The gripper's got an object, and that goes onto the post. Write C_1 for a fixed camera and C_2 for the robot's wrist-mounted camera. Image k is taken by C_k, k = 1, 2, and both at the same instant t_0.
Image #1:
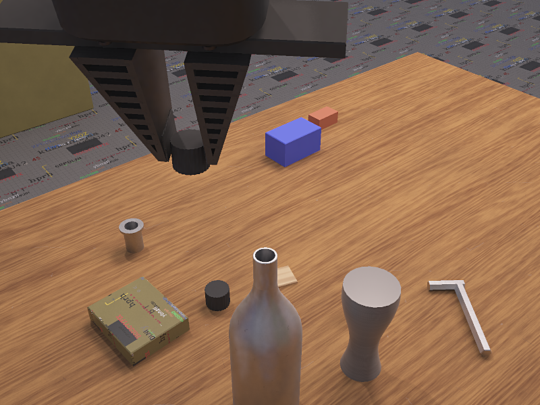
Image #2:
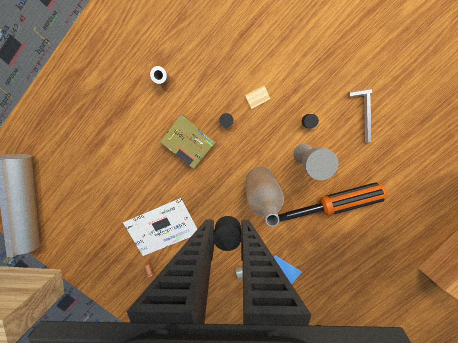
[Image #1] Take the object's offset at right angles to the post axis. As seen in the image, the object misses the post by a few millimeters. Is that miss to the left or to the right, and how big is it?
To the left, 29 mm
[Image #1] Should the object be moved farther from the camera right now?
No
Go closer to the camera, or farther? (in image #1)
Closer.
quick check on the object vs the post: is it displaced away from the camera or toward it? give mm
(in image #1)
away from the camera, 19 mm
